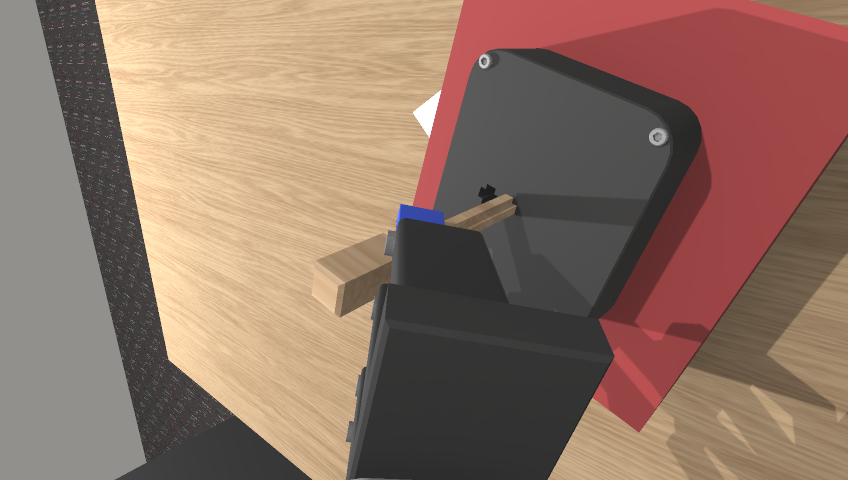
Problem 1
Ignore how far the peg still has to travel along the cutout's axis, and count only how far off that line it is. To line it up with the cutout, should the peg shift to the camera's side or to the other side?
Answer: the other side

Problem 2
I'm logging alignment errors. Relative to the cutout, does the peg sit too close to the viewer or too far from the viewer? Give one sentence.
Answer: It sits too close to the viewer.

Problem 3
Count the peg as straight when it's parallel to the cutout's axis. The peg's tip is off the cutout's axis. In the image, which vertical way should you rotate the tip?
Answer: Down

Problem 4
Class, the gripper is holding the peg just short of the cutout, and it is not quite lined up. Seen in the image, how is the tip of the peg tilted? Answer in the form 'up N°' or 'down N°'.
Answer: up 2°

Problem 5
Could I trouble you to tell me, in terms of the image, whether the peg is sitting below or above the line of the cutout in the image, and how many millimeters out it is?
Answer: Below, 4.9 mm

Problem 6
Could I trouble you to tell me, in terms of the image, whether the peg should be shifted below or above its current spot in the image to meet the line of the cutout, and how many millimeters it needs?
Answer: Above, 4.9 mm
